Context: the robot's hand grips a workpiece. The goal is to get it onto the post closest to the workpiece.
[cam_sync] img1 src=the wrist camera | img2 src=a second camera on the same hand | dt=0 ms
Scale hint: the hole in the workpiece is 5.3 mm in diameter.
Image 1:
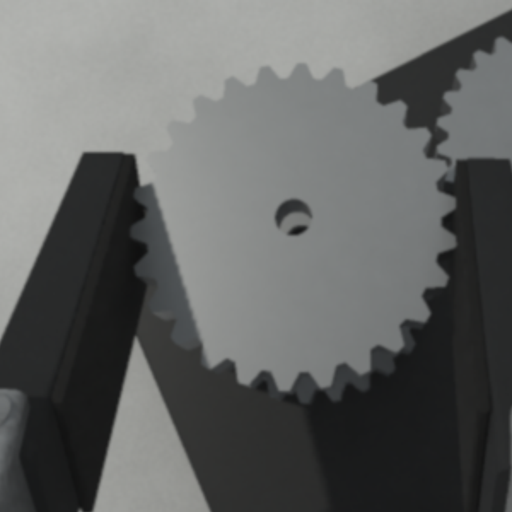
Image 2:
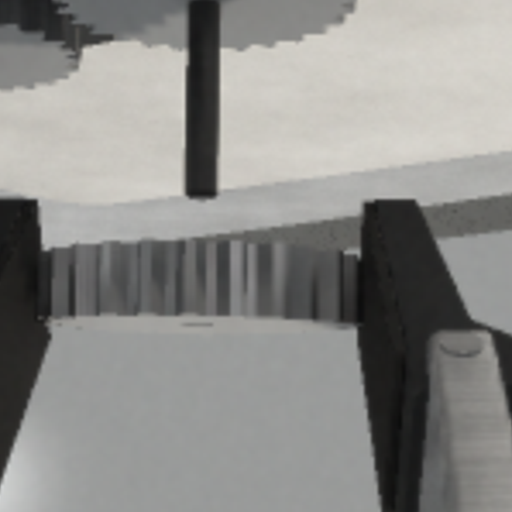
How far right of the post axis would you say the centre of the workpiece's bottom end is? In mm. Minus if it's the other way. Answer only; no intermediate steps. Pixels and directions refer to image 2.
0
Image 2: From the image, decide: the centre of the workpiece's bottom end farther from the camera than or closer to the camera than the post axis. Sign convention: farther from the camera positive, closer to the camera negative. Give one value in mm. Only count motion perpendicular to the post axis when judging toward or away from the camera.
0
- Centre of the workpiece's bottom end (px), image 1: (297, 229)
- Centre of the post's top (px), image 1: (300, 240)
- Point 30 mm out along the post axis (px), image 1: (287, 199)
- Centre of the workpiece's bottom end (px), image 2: (200, 261)
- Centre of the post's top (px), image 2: (201, 198)
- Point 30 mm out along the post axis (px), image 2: (199, 405)
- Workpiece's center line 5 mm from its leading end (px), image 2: (199, 295)
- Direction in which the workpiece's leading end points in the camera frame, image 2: [0.00, -0.97, 0.26]
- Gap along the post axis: 9 mm
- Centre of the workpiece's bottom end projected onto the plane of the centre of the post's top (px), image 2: (200, 197)
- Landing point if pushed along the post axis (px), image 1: (301, 240)
